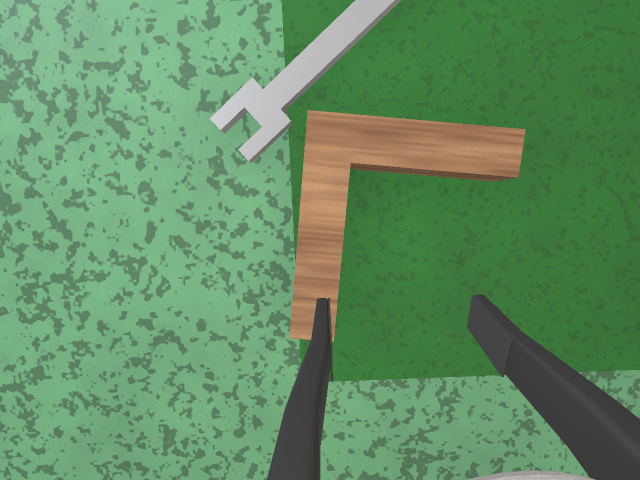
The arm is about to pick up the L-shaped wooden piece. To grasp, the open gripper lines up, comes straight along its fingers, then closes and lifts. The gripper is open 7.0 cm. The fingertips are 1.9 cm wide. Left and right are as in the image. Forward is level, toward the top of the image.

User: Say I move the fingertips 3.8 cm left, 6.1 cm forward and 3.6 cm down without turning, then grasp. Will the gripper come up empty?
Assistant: No

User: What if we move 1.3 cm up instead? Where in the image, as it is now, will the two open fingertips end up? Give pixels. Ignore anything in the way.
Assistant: (331, 323) and (482, 320)

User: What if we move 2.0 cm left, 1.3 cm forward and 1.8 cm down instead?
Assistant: (293, 280) and (418, 277)

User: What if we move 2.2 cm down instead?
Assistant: (329, 301) and (451, 298)

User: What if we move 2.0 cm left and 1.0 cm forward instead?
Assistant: (289, 295) and (429, 291)

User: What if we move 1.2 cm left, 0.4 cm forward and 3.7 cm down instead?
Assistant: (309, 288) and (422, 285)

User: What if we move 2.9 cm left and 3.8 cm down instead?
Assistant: (281, 293) and (394, 291)
